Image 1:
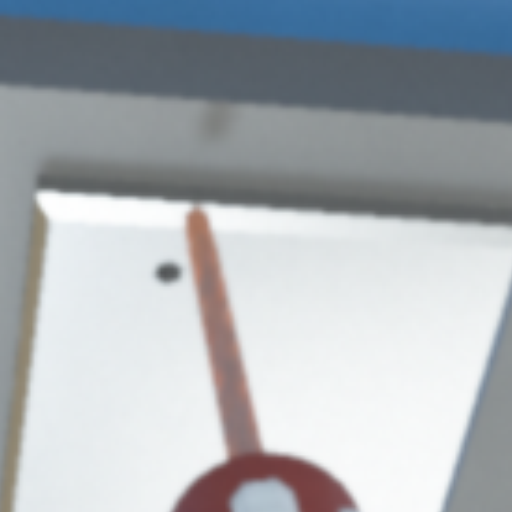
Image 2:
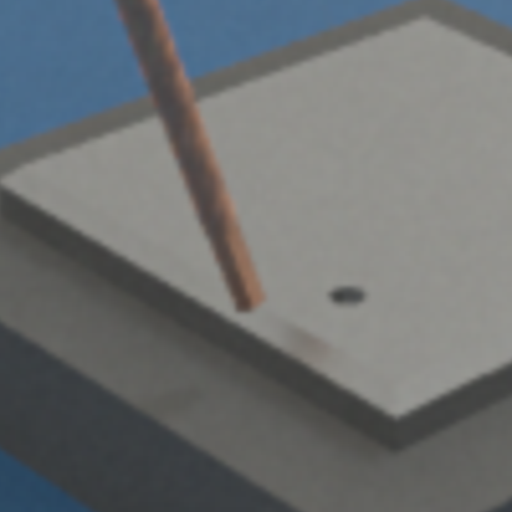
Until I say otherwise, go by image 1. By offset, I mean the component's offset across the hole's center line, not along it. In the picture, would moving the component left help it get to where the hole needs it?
Yes
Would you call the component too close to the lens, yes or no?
Yes
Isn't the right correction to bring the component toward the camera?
No
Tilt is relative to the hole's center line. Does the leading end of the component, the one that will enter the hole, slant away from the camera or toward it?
away
